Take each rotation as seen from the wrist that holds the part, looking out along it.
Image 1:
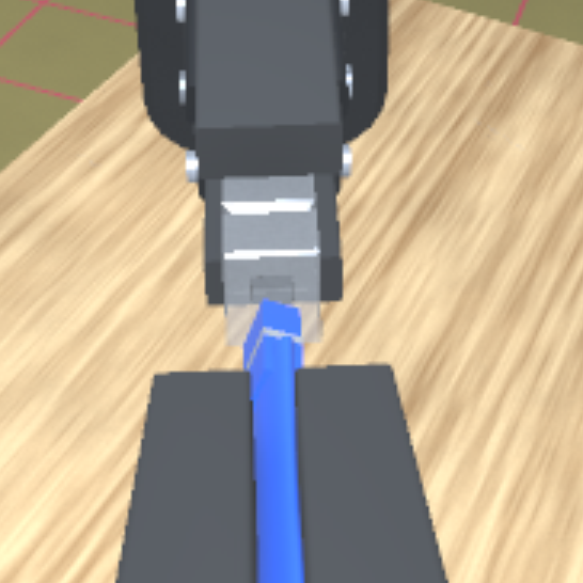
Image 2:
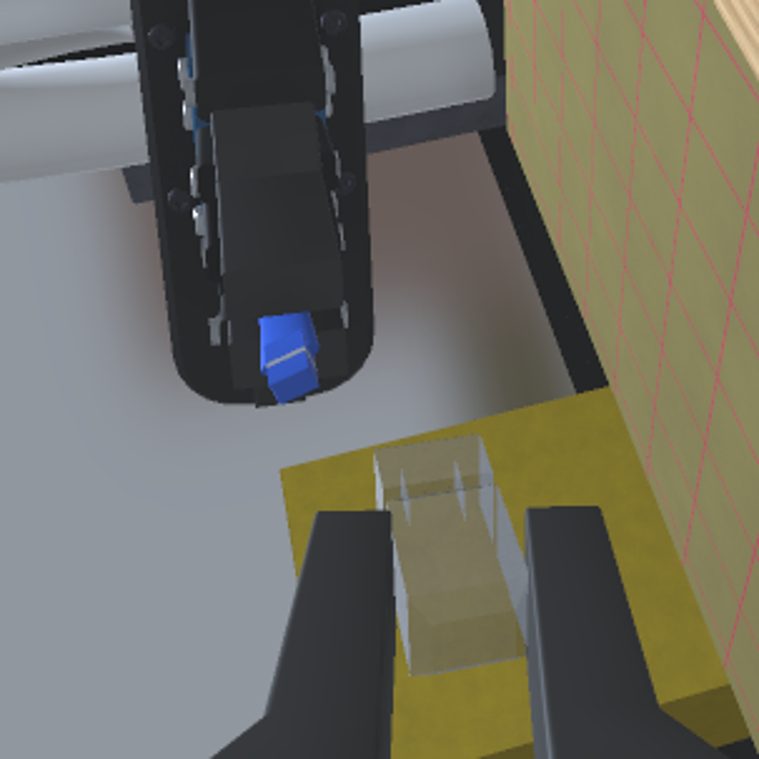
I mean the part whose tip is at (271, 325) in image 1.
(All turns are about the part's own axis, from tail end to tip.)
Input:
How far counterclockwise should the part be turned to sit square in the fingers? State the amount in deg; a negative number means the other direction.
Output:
21
